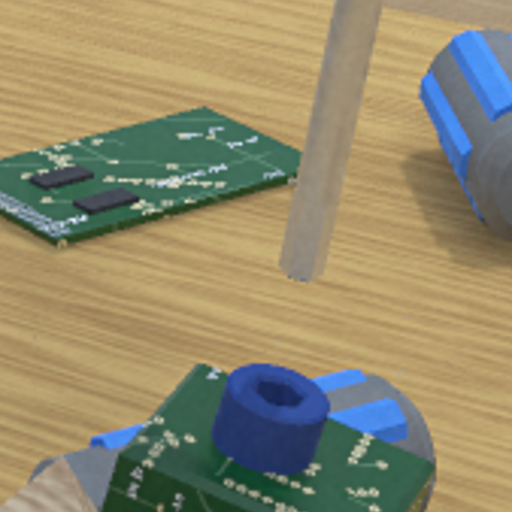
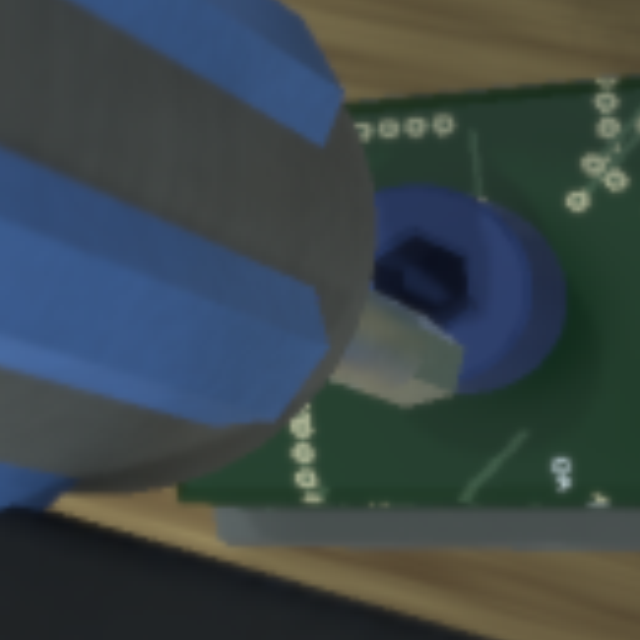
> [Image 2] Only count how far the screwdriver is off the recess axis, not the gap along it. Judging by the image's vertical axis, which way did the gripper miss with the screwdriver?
Down
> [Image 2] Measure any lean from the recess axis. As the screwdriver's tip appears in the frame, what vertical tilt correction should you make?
Tip tilted up
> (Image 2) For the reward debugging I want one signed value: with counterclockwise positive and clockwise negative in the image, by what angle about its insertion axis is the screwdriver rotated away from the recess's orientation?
-15°
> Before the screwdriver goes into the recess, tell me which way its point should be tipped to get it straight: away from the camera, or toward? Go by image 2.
Toward
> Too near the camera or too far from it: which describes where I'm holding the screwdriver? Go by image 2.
Too near the camera.
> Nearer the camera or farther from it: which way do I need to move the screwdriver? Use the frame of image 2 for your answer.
Farther from it.
